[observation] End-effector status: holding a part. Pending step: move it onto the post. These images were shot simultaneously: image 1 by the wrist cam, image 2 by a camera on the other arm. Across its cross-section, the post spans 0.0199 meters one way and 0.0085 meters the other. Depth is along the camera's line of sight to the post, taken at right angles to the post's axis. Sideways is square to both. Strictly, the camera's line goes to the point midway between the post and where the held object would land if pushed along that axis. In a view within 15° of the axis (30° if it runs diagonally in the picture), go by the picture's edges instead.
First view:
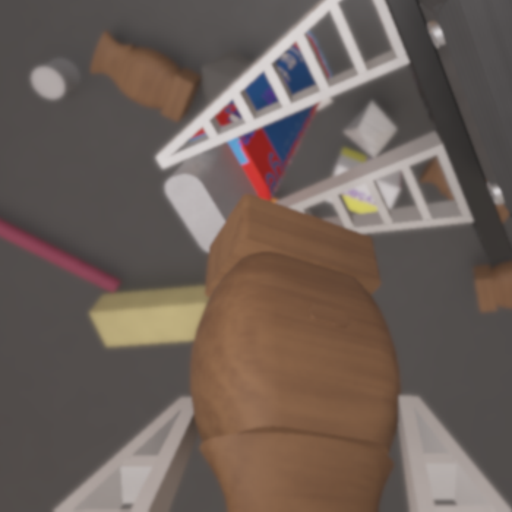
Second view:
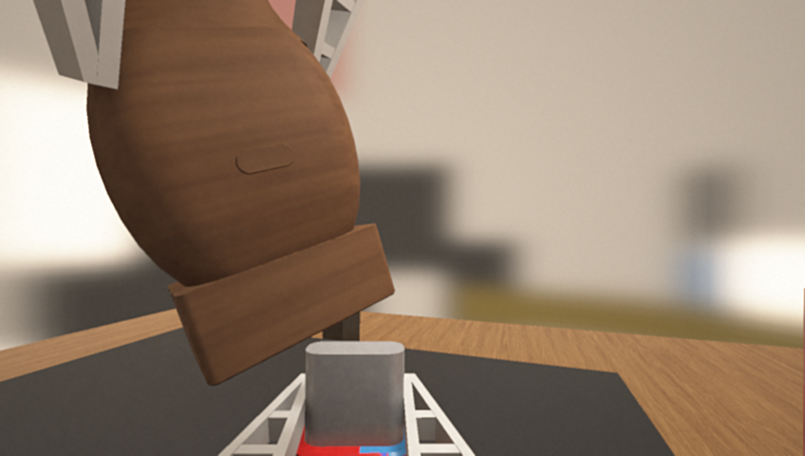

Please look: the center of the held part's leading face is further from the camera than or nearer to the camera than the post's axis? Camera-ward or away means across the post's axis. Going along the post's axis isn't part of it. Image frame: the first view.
Nearer
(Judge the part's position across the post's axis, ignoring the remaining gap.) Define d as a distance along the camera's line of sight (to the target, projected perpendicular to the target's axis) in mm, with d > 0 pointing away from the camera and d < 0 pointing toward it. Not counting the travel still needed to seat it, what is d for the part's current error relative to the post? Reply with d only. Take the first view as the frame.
-12
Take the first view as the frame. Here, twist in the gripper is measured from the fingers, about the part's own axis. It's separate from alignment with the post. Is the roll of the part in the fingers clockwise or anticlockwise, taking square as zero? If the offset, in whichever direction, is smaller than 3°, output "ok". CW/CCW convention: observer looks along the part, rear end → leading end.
Clockwise
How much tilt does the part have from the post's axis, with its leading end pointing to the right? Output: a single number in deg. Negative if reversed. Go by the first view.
-18.2
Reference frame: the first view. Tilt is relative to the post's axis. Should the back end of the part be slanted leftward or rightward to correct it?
It should be slanted leftward.
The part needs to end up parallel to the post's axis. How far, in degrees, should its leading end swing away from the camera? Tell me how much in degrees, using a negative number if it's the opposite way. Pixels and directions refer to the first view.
3.4
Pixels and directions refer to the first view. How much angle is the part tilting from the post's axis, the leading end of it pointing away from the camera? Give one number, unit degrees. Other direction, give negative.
-3.4
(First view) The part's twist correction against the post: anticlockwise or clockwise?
The twist correction is clockwise.
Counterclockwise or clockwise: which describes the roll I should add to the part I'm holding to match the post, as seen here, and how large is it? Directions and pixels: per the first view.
Clockwise, 33.6°.
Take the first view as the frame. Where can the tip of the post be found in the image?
(200, 215)
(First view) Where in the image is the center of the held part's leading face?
(292, 242)
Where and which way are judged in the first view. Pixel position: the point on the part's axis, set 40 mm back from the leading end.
(304, 463)
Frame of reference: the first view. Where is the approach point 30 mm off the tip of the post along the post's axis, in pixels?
(131, 316)
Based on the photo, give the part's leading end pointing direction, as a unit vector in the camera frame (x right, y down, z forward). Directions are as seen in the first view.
[-0.14, -0.62, 0.77]
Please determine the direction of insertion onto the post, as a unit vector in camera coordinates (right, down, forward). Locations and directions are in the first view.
[0.11, -0.46, 0.88]
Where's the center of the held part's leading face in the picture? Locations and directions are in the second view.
(298, 323)
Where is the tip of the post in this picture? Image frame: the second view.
(355, 347)
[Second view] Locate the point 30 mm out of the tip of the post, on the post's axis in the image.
(356, 201)
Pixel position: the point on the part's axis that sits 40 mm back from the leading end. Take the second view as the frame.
(205, 47)
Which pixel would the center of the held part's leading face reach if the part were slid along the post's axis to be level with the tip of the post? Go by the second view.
(297, 391)
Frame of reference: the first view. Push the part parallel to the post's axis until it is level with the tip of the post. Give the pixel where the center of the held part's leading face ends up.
(303, 213)
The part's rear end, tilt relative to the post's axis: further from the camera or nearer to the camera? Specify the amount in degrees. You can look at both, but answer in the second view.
Nearer, 6.4°
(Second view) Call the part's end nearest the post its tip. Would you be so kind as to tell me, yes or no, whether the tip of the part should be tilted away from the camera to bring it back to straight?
No
